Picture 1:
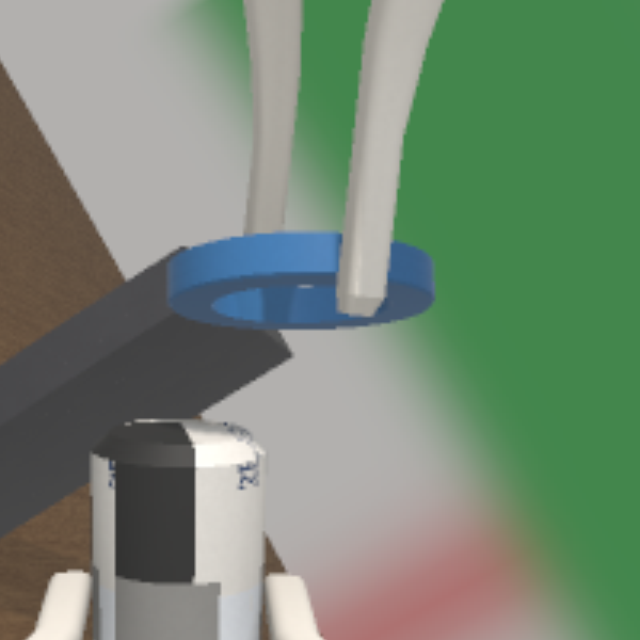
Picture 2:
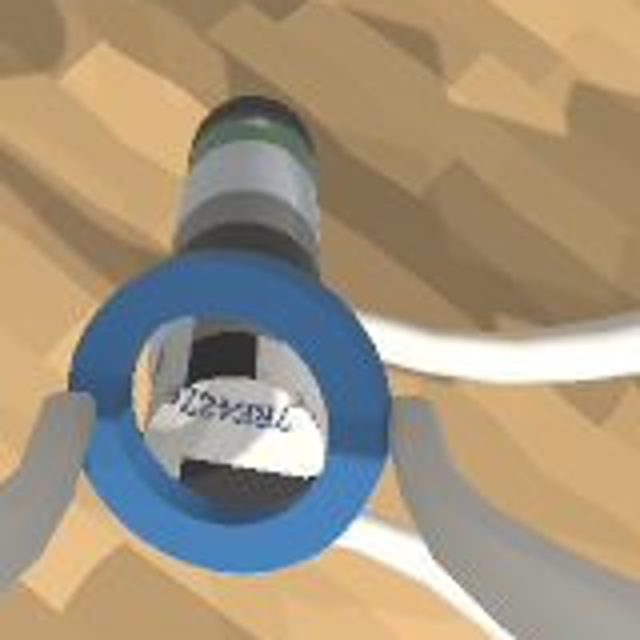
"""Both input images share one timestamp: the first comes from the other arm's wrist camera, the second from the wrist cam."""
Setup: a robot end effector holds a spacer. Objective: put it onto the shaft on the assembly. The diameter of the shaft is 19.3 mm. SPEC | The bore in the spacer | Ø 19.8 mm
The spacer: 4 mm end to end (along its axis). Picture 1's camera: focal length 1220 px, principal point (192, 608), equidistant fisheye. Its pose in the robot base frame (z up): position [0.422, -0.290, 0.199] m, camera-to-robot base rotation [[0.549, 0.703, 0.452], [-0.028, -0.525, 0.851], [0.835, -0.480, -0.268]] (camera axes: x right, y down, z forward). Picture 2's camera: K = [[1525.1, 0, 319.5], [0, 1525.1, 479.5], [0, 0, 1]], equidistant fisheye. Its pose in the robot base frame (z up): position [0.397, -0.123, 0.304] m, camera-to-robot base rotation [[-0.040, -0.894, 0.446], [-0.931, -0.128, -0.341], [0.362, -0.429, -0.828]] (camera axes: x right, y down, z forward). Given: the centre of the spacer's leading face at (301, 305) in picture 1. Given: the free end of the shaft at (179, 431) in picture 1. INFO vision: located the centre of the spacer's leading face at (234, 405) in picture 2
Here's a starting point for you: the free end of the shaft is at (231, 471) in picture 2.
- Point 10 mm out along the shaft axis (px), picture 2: (228, 518)
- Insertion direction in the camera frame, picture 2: [-0.02, -0.45, 0.89]
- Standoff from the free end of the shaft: 13.8 mm
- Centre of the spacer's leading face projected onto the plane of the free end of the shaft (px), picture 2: (238, 348)
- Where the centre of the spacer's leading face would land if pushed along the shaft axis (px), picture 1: (297, 428)
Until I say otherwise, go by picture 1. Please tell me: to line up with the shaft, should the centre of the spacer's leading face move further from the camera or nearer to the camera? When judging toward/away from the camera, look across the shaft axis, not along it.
Nearer
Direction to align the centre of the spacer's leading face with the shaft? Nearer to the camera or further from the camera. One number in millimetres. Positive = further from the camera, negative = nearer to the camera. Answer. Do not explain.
-3.7
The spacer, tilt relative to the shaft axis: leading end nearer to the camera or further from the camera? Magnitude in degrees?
16.6 degrees nearer
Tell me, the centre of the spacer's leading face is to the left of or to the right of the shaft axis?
Right
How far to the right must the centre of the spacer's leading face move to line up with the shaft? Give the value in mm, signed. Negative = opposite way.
-13.1
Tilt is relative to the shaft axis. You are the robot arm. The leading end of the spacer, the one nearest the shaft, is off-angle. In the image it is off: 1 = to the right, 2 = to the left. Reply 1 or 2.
1
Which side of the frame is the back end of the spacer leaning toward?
Left
